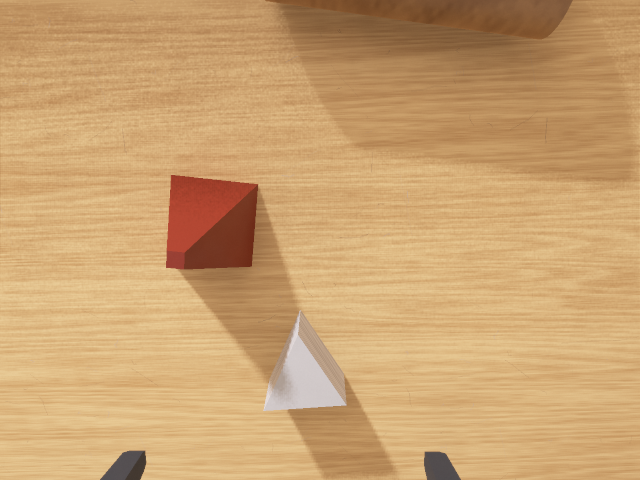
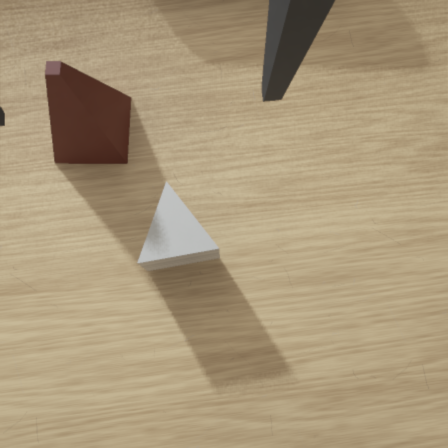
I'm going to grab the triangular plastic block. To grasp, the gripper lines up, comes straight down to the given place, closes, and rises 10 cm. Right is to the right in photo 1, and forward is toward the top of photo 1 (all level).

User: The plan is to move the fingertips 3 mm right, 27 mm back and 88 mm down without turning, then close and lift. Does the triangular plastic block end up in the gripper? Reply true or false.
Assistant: true

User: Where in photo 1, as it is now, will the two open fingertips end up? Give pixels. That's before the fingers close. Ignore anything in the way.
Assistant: (225, 374) and (386, 374)

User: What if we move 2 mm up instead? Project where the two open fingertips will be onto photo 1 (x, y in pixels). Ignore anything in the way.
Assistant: (143, 461) and (425, 462)

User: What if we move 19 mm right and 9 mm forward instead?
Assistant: (218, 425) and (502, 426)
